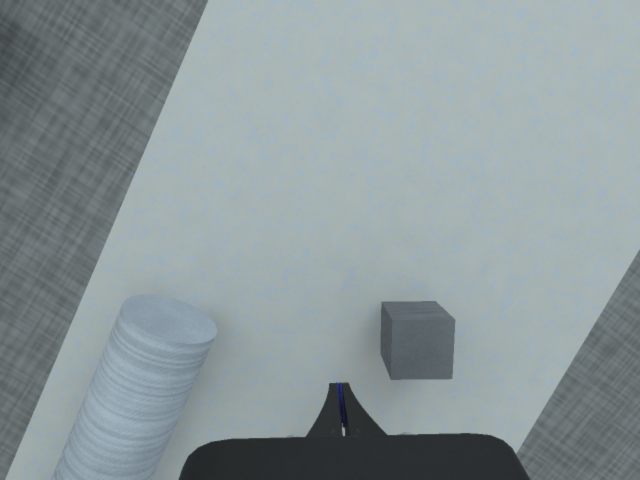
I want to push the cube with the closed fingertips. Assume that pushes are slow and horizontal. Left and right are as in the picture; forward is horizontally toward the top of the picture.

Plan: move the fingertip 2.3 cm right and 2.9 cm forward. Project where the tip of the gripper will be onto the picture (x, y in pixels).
(393, 319)

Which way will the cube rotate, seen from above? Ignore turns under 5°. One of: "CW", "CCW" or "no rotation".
CW
